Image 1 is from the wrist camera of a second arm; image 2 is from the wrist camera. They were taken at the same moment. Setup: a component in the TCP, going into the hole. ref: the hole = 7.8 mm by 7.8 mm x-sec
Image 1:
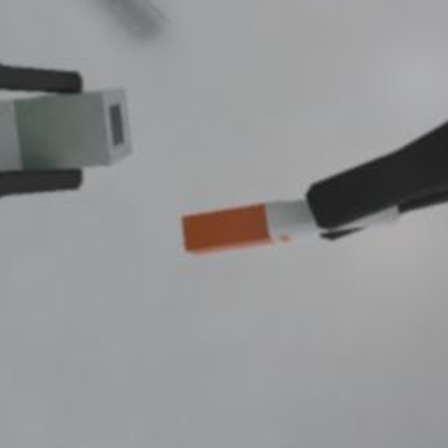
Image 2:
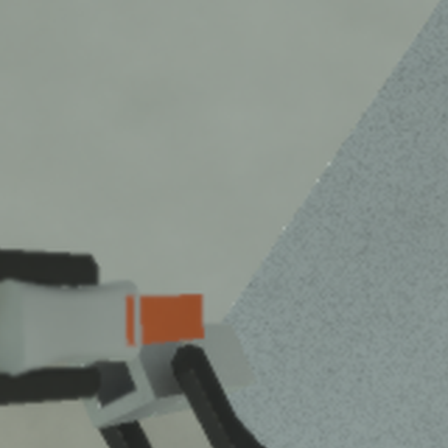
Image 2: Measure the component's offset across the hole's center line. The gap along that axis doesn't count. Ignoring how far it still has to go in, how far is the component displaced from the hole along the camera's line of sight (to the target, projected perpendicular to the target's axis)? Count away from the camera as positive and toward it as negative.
-21.6 mm

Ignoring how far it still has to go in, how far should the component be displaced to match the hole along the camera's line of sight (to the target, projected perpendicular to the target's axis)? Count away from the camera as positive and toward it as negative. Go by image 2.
+21.6 mm

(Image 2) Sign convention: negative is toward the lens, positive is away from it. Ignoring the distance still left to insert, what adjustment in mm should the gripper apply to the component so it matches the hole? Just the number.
21.6

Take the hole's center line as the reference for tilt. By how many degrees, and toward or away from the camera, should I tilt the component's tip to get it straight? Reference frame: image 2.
6.0 degrees, away from the camera.

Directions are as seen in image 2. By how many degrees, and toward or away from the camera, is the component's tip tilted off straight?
6.0 degrees, toward the camera.

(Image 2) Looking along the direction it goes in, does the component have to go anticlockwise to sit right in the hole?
Yes

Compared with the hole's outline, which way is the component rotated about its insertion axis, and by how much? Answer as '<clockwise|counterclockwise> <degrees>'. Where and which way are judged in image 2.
clockwise 24.1

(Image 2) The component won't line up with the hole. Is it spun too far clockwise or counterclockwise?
It's spun 24.1° too far clockwise.

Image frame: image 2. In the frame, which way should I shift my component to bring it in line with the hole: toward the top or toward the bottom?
bottom

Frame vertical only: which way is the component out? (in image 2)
Toward the top
